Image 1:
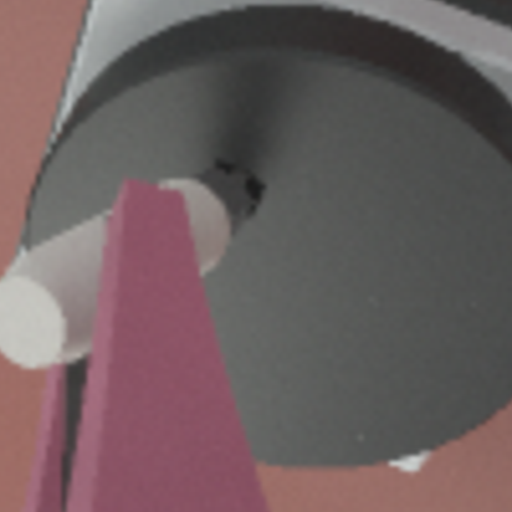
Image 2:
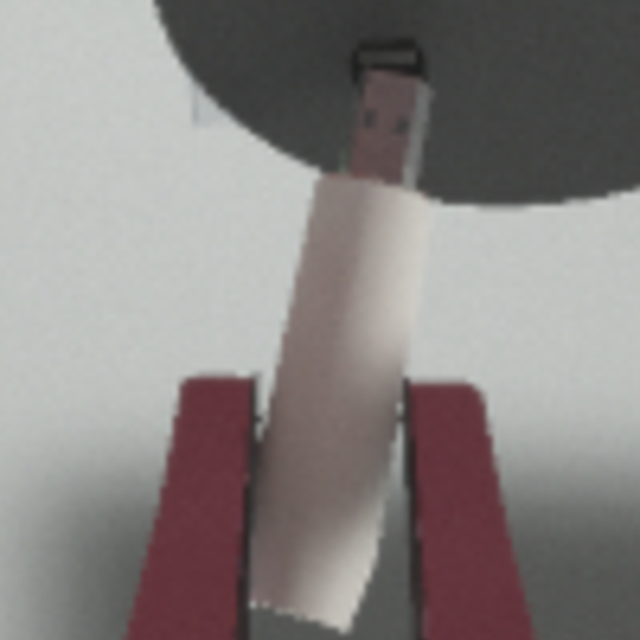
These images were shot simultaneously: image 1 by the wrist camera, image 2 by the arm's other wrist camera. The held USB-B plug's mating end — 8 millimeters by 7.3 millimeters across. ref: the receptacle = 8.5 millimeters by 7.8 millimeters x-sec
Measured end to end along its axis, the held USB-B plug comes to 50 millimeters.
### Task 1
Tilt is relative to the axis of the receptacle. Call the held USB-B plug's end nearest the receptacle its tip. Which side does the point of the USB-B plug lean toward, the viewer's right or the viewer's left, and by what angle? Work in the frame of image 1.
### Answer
The viewer's right, 18°

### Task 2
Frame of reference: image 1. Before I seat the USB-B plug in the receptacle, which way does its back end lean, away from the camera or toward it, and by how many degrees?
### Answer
Toward the camera, by 16 degrees.

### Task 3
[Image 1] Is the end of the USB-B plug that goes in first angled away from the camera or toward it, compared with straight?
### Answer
away
